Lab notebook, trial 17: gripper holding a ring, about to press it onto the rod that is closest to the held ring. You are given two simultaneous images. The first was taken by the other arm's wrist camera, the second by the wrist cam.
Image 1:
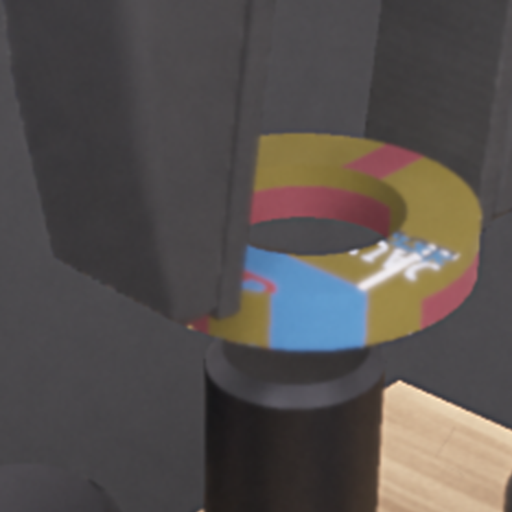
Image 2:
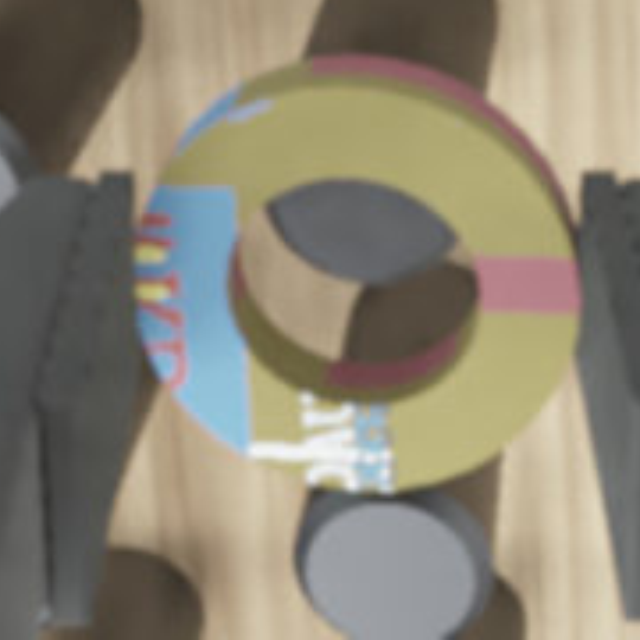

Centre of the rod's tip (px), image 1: x=296, y=345
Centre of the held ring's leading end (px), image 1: x=306, y=262
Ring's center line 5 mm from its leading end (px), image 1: x=307, y=209
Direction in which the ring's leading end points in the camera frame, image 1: [-0.08, 0.90, 0.42]
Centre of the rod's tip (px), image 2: x=363, y=197
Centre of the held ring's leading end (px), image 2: x=362, y=254
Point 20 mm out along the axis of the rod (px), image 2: x=322, y=355
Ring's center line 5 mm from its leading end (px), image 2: x=352, y=293
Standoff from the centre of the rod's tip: 7.7 mm
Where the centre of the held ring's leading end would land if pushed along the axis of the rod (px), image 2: x=376, y=198
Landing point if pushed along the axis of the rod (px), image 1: x=303, y=341
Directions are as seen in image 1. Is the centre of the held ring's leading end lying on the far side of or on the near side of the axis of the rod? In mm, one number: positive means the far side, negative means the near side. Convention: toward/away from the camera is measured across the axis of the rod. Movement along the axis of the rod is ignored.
0.6
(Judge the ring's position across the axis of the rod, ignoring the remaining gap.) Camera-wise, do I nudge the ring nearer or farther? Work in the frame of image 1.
nearer
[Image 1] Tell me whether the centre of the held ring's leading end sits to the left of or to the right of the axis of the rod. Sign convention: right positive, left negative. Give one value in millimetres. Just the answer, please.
0.6
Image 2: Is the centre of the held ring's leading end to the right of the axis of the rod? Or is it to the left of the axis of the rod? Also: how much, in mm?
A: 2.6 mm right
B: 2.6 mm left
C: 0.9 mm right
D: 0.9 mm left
C
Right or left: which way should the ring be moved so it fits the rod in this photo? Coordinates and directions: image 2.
left
